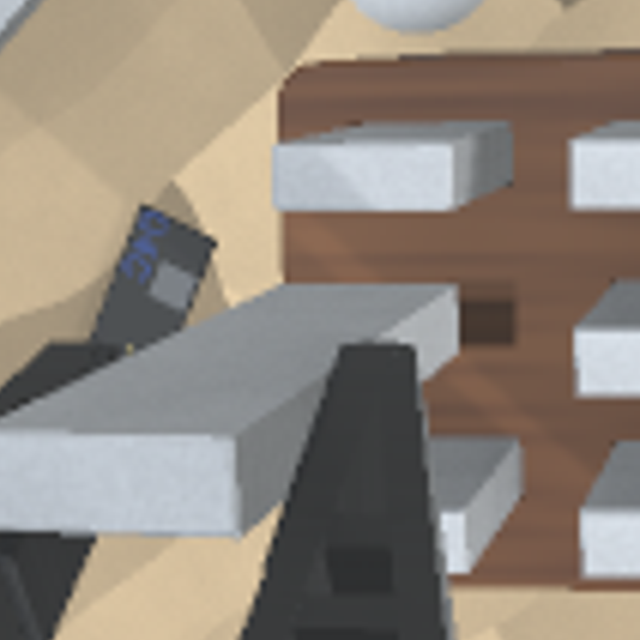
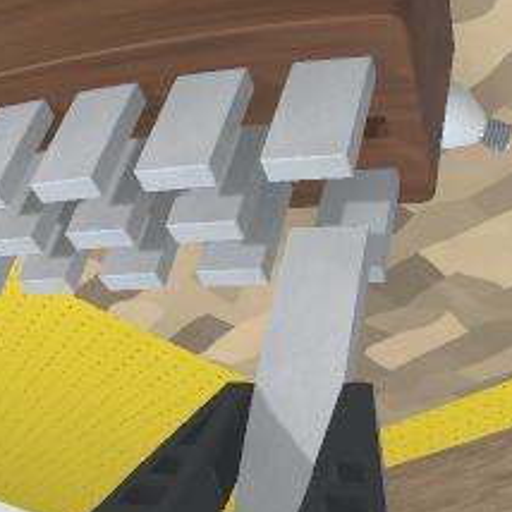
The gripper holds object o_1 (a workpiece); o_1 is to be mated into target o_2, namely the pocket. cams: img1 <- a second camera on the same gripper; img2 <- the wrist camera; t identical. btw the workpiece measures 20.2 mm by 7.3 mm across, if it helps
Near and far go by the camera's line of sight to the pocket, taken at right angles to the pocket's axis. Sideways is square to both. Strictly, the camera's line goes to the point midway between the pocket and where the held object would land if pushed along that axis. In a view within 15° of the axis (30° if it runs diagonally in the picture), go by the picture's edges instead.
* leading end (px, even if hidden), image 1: [368, 317]
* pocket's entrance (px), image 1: [434, 314]
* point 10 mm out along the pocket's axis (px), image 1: [417, 326]
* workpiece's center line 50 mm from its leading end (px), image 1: [221, 409]
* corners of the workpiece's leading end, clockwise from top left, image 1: [283, 288], [453, 288], [455, 347], [286, 346]
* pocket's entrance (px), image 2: [349, 129]
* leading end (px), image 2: [332, 234]
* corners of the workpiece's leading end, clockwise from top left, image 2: [292, 227], [367, 224], [372, 241], [298, 243]
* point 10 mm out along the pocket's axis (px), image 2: [343, 155]
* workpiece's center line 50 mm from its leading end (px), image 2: [298, 419]
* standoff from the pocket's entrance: 0.033 m
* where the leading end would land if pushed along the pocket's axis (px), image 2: [352, 141]
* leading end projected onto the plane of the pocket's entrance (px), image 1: [433, 277]

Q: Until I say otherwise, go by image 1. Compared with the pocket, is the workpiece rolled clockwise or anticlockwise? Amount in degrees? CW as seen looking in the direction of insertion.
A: 0°

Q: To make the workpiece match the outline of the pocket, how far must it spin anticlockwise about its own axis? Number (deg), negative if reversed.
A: 0

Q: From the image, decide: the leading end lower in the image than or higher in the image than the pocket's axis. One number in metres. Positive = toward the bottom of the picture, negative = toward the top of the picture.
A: -0.005
